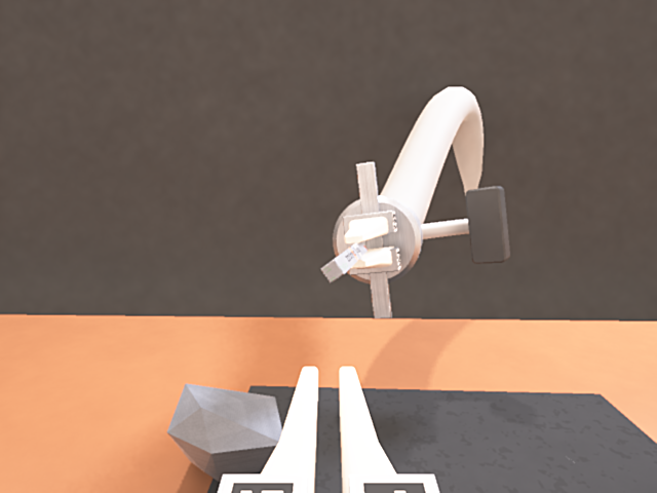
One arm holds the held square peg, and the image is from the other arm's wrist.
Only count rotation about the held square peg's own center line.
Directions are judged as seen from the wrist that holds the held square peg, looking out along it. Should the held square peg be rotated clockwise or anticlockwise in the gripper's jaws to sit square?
Anticlockwise
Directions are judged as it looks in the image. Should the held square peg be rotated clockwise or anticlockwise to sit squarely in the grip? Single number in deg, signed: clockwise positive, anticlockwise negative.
+29
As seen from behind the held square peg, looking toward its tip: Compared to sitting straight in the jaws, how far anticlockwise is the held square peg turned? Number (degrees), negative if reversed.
-29
